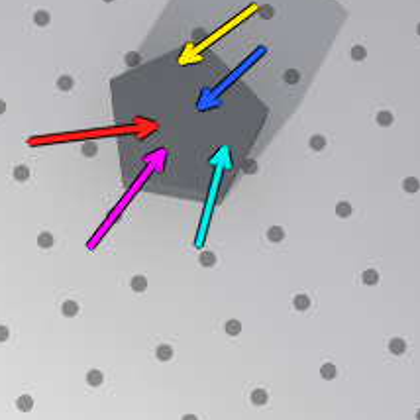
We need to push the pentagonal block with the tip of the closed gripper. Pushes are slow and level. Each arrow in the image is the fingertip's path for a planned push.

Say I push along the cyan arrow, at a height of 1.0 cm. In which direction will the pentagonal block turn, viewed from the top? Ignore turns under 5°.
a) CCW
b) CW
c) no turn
a
